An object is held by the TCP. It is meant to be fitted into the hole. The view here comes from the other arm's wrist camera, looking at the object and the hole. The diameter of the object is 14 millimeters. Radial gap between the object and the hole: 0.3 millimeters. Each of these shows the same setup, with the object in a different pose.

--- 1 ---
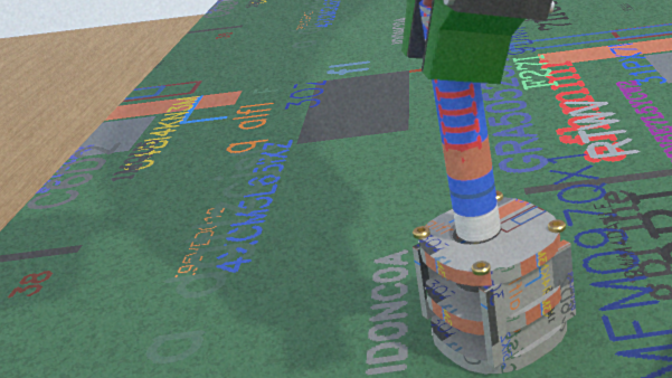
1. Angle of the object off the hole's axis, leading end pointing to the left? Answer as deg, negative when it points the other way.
-2

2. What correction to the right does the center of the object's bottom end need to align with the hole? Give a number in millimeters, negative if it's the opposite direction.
-1

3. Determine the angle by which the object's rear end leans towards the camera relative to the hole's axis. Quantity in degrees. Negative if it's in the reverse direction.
2

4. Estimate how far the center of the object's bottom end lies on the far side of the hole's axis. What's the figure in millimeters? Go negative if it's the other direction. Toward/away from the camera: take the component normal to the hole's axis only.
-2

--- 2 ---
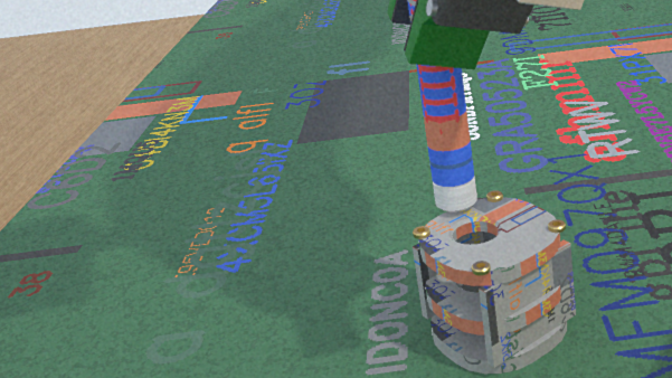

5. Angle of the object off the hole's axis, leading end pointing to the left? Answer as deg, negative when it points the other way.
0

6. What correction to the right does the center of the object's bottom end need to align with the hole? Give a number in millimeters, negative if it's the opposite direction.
5

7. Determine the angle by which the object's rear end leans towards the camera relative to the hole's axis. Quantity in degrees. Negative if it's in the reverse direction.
0

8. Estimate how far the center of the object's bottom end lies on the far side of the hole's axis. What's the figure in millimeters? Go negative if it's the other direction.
16

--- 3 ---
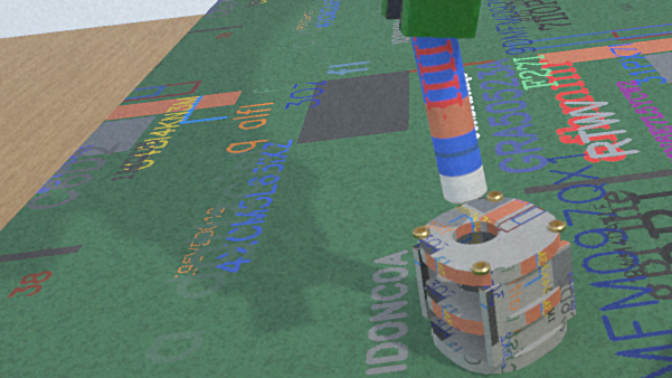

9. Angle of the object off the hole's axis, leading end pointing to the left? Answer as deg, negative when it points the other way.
-4

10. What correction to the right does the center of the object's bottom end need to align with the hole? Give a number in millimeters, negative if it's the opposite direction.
2

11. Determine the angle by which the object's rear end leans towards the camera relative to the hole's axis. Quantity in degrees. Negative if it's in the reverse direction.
-5

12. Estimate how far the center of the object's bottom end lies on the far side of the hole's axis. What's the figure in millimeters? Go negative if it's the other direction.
6

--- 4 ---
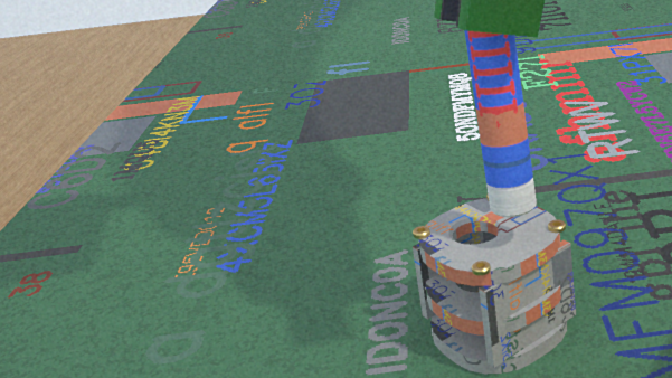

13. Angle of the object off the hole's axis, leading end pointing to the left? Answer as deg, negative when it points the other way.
-2

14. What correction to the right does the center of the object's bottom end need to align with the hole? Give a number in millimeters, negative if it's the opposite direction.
-13

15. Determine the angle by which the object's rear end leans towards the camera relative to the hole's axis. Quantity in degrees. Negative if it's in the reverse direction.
-6

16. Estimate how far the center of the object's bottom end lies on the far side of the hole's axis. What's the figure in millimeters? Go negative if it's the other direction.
-10

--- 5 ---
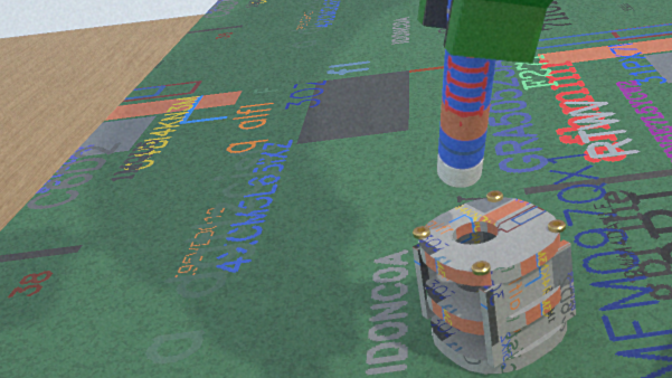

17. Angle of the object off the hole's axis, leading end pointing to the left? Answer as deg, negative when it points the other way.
8

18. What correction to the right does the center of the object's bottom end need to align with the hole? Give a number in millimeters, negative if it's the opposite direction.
3

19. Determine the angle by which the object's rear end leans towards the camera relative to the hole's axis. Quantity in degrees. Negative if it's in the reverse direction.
25

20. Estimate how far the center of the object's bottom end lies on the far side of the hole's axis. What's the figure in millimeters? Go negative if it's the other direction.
3

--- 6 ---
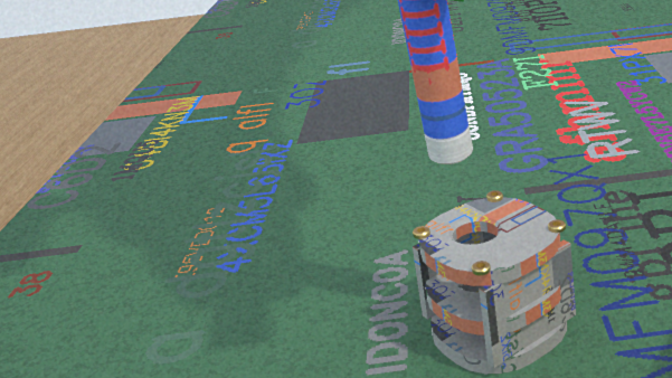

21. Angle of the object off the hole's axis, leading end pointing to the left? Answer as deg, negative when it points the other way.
-3

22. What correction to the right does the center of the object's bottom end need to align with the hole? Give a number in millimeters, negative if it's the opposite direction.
5

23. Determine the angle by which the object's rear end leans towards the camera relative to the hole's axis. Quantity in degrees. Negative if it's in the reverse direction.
5

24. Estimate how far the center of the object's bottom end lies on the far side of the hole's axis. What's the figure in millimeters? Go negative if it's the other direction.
6

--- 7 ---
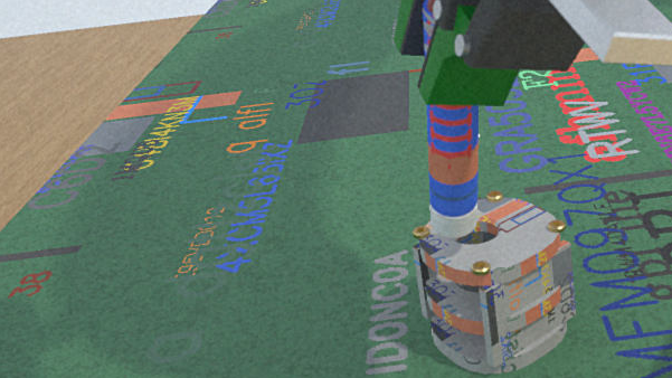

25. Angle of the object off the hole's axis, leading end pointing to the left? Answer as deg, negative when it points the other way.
5

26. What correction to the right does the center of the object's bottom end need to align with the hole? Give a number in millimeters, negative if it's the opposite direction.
6

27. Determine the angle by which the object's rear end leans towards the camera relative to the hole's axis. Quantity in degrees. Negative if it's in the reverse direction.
17

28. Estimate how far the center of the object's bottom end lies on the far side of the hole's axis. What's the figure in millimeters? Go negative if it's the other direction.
-11

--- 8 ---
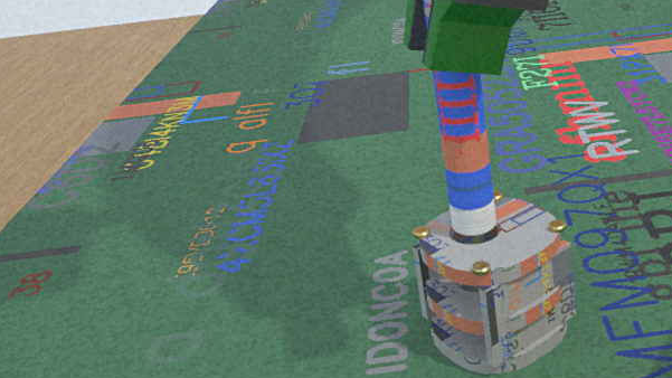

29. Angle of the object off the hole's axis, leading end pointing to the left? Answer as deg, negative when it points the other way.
0

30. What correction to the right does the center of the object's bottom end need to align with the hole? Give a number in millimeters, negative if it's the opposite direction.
0

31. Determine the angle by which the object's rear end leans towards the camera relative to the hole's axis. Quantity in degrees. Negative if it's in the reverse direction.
0

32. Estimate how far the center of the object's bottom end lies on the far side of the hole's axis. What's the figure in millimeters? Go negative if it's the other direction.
0
